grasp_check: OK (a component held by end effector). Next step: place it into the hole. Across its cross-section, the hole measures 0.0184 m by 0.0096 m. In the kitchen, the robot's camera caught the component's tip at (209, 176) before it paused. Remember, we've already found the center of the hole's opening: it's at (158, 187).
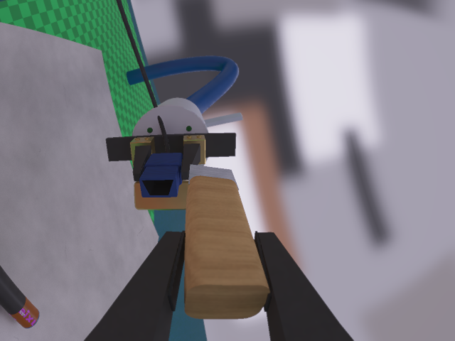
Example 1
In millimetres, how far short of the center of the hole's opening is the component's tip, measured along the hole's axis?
23.3 mm
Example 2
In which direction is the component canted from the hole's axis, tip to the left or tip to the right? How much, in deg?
0°
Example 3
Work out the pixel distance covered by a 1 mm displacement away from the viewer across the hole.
1.6
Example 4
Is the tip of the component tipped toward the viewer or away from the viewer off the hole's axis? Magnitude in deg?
0°
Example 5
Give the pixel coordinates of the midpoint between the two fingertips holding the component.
(219, 239)
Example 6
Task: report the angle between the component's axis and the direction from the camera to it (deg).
23°
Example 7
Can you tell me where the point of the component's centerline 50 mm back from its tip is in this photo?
(220, 258)
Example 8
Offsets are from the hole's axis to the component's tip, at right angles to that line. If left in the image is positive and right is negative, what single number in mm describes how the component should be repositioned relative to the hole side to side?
+23.9 mm
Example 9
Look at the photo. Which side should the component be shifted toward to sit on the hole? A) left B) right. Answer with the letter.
A
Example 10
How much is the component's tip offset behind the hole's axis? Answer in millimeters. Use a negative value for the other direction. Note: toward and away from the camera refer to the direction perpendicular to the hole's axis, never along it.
-22.0
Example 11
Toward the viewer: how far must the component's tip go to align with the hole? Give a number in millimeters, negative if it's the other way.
-22.0
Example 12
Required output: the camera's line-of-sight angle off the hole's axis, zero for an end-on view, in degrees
28°
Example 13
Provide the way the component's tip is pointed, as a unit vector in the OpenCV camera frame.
[-0.10, -0.34, 0.93]
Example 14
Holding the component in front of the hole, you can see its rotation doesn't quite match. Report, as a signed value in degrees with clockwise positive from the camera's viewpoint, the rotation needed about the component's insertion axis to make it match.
-9 degrees
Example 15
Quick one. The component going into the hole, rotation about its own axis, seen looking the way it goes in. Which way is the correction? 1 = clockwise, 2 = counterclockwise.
2
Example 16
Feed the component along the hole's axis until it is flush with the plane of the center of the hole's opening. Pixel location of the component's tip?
(207, 158)
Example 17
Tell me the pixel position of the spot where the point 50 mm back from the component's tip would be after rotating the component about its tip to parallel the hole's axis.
(220, 258)
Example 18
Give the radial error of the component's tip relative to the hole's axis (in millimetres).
32.4 mm
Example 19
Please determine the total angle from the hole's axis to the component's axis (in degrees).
0°
